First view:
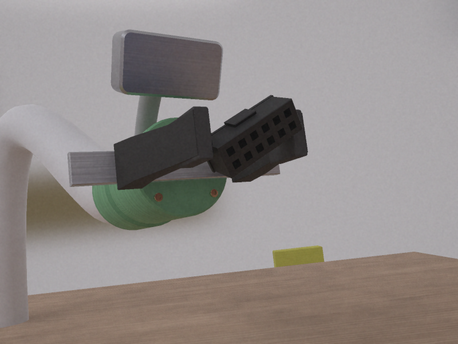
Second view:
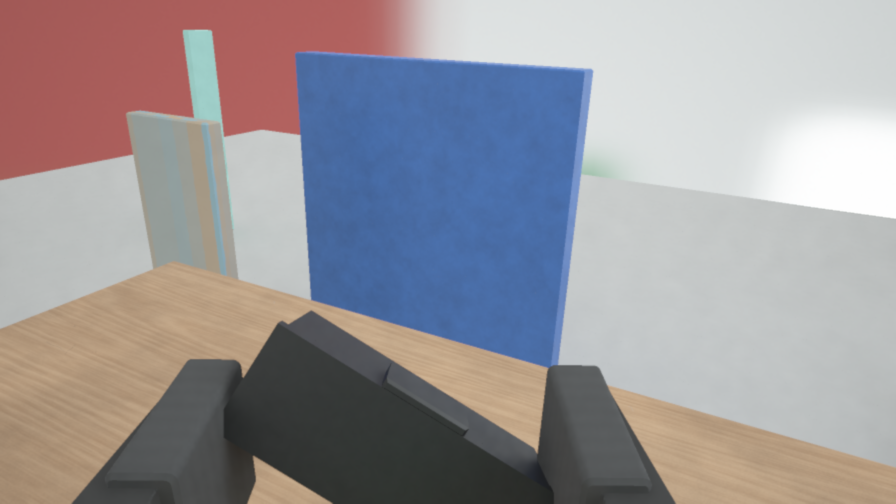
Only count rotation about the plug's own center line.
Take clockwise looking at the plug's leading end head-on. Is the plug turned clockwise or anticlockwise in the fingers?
Anticlockwise

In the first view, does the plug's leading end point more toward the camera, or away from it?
Toward

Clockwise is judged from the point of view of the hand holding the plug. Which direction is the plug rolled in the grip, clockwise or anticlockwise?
Clockwise
